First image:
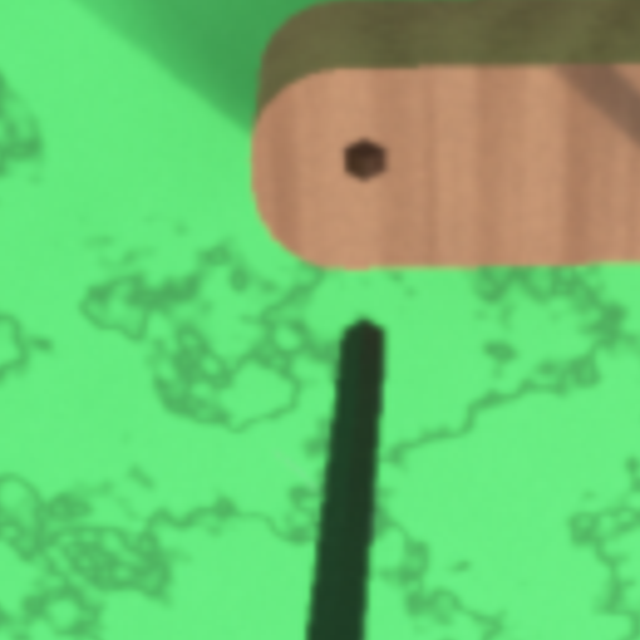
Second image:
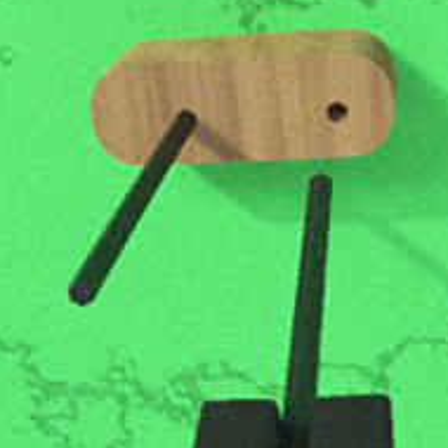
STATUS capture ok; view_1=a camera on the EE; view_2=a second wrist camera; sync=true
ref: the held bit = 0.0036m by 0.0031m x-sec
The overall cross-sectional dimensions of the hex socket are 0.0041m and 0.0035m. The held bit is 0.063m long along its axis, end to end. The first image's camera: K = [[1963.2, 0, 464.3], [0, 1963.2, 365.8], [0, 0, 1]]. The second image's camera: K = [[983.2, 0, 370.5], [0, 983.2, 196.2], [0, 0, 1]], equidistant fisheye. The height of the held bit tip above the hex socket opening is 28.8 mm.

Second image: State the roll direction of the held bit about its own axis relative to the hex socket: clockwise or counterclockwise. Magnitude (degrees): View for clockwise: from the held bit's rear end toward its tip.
Hard to tell from this view: somewhere between 6° clockwise and 22° counterclockwise. I'd look again from closer, or from another side.
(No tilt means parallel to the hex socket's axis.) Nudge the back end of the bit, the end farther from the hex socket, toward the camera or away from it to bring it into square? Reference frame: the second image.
Toward the camera
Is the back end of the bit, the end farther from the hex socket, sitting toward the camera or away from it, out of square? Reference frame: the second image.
Away from it
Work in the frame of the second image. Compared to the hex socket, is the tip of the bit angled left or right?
Left.
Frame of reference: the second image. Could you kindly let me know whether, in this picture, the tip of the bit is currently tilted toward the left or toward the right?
The tip is tilted toward the left.
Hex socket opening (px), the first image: (364, 160)
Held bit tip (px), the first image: (364, 339)
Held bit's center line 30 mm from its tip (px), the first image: (341, 584)
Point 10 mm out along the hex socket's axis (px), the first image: (364, 215)
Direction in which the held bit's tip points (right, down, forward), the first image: [0.00, -0.47, 0.88]
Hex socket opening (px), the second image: (337, 112)
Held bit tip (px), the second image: (321, 183)
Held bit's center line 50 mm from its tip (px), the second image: (298, 422)
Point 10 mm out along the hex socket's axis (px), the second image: (332, 134)
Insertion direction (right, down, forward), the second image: [0.05, -0.42, 0.91]
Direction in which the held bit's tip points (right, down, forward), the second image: [0.00, -0.47, 0.88]
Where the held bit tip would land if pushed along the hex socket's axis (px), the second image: (337, 112)
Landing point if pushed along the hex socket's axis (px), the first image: (364, 160)
